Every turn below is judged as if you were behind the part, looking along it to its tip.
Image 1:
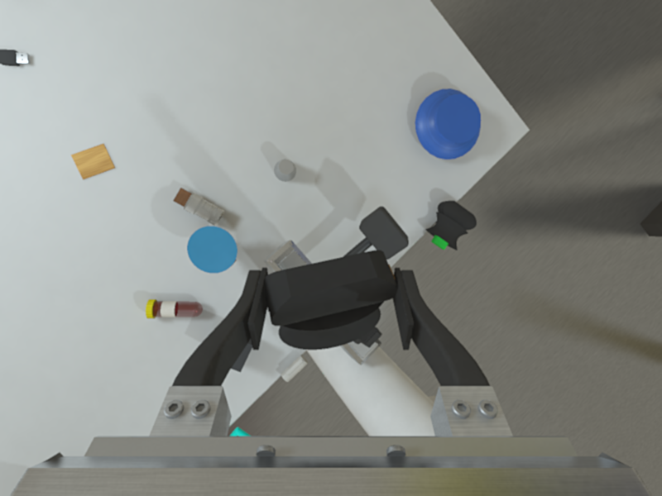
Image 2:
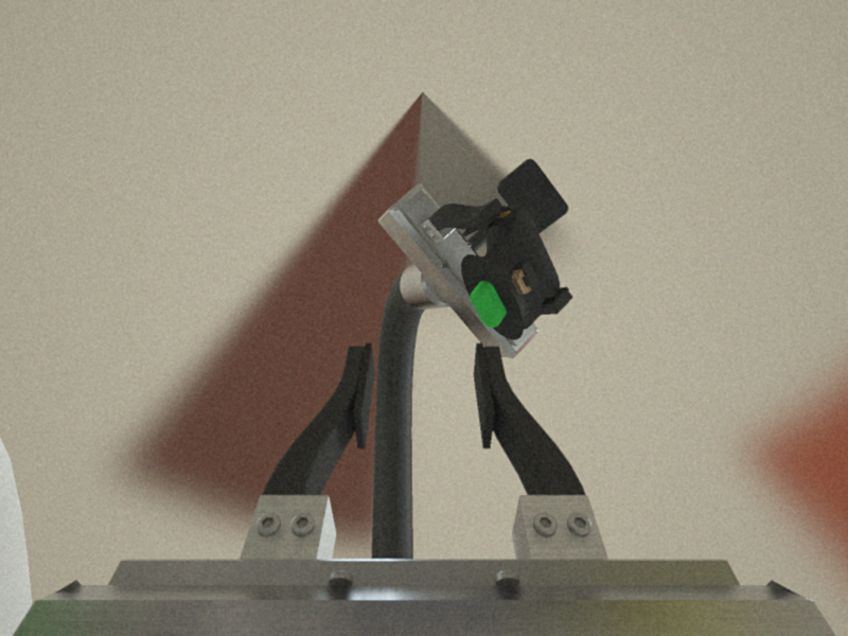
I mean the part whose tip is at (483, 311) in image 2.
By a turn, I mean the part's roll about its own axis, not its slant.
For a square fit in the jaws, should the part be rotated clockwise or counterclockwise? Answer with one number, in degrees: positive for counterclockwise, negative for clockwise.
-14.3
